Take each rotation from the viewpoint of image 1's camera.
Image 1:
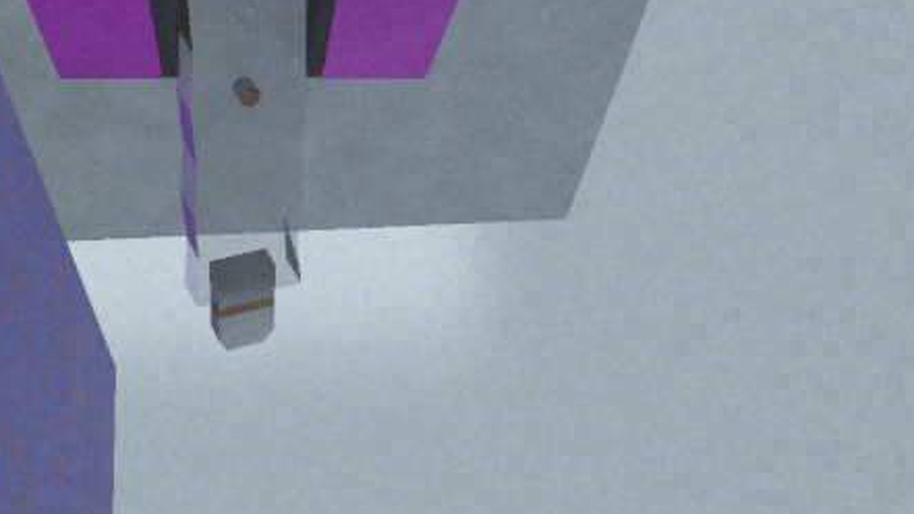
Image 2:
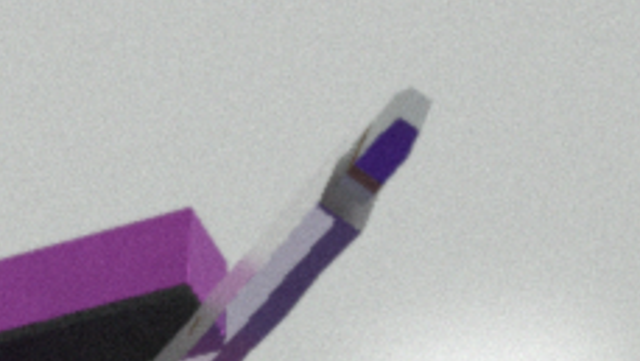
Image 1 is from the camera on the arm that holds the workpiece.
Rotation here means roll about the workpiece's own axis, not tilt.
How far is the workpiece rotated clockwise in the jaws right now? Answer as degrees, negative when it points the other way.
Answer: -20

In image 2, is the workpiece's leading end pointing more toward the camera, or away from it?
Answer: Toward
